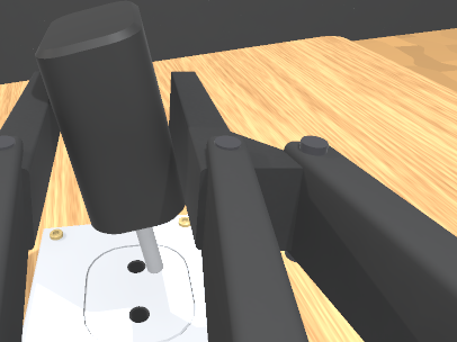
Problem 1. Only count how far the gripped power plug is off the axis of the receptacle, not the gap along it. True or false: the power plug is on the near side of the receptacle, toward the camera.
True

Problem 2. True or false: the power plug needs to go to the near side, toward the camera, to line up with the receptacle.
False

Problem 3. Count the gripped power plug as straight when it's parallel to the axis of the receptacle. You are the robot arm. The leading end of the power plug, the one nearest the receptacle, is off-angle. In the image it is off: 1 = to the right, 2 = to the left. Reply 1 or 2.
1

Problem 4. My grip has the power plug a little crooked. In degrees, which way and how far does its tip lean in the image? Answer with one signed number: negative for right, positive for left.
-8°

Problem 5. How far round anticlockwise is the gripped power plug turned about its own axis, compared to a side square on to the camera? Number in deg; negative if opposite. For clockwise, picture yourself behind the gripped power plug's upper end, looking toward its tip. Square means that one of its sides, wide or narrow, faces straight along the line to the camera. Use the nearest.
-7
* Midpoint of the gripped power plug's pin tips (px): (153, 245)
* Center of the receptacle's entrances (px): (137, 289)
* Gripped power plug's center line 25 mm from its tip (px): (131, 169)
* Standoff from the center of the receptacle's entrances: 16.9 mm
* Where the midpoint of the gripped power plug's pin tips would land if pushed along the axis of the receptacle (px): (158, 292)
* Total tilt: 8°
